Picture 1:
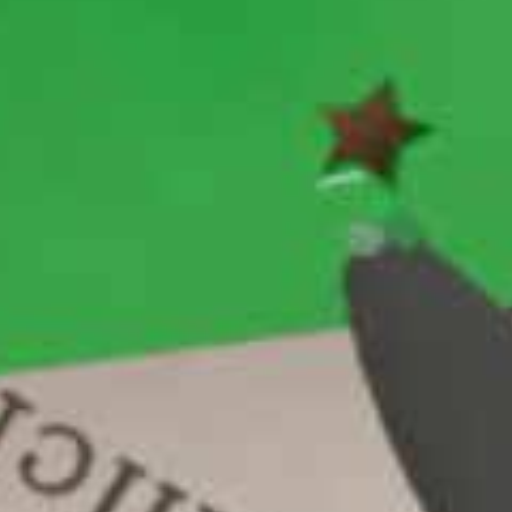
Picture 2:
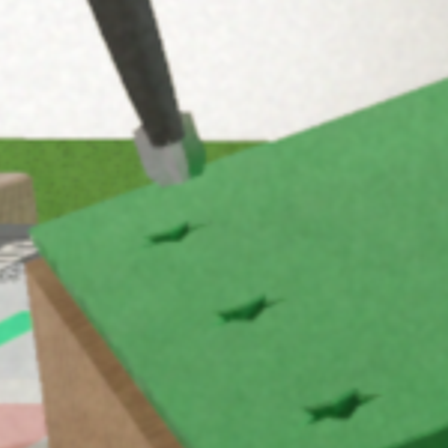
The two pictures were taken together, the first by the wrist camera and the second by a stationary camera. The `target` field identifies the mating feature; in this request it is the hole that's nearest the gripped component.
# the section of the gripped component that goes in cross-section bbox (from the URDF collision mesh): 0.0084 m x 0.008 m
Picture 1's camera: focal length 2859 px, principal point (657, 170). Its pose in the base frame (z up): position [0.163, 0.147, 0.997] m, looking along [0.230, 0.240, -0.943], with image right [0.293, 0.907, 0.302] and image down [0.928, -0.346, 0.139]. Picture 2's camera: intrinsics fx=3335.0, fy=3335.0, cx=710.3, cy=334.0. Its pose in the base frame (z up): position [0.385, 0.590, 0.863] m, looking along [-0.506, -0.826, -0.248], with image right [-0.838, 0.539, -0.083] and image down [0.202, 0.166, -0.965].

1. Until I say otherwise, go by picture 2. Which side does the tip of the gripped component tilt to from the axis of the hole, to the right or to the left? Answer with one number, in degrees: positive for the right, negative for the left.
0

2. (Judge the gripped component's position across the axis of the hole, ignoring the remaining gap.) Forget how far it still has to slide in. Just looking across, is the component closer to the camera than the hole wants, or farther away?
farther away

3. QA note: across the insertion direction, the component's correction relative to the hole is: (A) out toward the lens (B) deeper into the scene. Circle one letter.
A

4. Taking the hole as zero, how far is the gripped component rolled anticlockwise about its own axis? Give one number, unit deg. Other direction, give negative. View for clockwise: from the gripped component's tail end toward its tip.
-8

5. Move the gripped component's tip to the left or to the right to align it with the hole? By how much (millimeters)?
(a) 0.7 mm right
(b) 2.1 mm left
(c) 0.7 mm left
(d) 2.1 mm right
d

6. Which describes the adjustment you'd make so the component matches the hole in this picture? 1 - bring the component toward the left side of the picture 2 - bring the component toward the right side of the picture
2
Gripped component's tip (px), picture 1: (378, 245)
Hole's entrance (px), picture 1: (372, 139)
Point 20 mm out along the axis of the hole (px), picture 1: (428, 223)
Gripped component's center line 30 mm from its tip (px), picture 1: (475, 401)
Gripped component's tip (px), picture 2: (182, 179)
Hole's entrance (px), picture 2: (245, 310)
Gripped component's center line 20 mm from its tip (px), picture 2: (133, 39)
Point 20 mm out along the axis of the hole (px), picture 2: (197, 173)
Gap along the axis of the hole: 19.0 mm
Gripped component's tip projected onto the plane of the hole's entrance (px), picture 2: (227, 309)
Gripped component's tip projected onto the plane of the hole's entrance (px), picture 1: (328, 163)
